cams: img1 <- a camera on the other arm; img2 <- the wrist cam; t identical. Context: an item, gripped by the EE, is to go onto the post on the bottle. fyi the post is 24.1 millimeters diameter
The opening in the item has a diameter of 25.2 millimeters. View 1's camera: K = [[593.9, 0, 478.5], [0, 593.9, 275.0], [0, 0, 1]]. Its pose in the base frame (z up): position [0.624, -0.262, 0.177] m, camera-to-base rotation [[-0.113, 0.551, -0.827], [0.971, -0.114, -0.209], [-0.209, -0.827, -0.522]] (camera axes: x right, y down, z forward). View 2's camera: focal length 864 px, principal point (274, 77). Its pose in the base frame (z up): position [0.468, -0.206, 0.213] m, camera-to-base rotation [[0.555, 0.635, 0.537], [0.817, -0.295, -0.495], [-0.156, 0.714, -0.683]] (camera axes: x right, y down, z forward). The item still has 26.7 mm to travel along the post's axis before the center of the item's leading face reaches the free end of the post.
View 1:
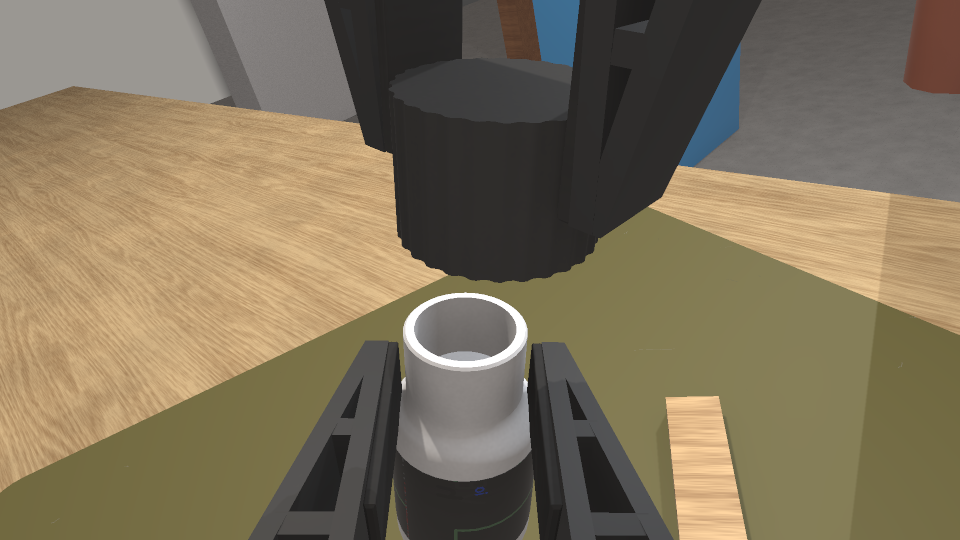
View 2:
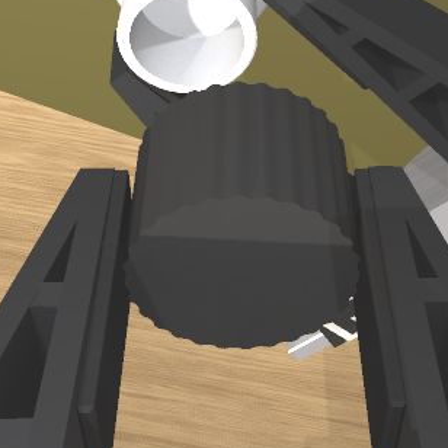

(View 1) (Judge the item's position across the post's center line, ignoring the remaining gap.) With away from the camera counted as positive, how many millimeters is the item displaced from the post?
-8.6 mm

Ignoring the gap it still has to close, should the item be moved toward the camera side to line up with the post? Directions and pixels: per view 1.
No

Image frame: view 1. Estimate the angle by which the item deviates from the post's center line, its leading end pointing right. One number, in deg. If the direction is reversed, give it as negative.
0
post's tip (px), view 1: (465, 327)
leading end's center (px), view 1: (497, 227)
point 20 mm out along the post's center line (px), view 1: (466, 236)
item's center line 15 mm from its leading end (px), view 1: (501, 134)
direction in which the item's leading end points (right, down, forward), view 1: [-0.02, 0.84, 0.55]
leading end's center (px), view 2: (242, 162)
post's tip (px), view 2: (187, 41)
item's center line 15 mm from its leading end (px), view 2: (242, 238)
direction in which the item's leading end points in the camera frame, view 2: [-0.03, -0.62, 0.78]
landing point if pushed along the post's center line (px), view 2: (242, 56)
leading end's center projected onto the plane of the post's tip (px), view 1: (491, 357)

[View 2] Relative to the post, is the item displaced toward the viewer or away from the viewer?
Away from the viewer

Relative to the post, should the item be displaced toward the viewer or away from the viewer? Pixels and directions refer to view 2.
Toward the viewer
